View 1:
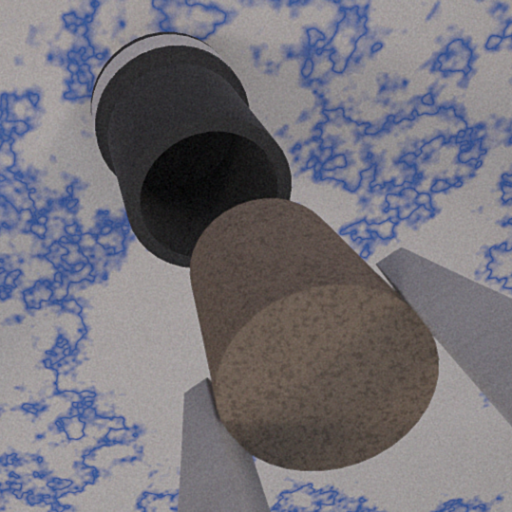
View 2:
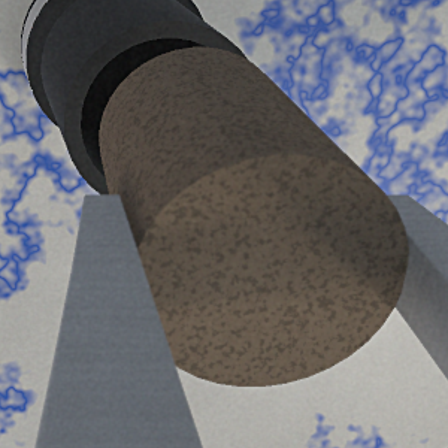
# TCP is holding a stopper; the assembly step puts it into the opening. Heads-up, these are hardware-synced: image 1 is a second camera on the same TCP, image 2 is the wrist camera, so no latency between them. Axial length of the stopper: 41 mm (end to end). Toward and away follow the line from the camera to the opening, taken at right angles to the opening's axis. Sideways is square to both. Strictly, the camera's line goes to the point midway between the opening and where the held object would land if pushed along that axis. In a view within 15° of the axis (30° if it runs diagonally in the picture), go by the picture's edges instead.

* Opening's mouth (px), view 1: x=208, y=197
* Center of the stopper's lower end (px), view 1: x=263, y=267
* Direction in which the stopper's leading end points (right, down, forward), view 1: [0.00, -0.41, 0.91]
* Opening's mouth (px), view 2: x=163, y=119
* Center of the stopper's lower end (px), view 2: x=190, y=133
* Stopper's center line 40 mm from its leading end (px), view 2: x=265, y=272
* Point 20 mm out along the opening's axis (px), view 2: x=190, y=154
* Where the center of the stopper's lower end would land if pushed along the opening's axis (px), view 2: x=154, y=89
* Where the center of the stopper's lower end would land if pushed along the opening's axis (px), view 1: x=231, y=209
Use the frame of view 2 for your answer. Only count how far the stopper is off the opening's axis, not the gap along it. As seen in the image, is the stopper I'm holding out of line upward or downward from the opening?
upward
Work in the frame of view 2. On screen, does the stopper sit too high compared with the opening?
Yes
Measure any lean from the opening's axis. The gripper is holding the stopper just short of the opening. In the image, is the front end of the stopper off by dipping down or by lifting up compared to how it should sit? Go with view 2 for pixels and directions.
up
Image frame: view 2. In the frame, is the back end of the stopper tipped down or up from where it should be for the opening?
down
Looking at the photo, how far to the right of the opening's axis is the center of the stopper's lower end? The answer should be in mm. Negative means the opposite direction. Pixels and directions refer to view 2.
-2.2
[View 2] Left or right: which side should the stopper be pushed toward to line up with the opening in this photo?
right
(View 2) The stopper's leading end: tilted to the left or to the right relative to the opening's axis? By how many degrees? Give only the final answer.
Right, 1.0°
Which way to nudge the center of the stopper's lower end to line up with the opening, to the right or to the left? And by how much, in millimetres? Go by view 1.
Left, 3.2 mm
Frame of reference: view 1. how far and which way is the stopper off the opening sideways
3.2 mm right
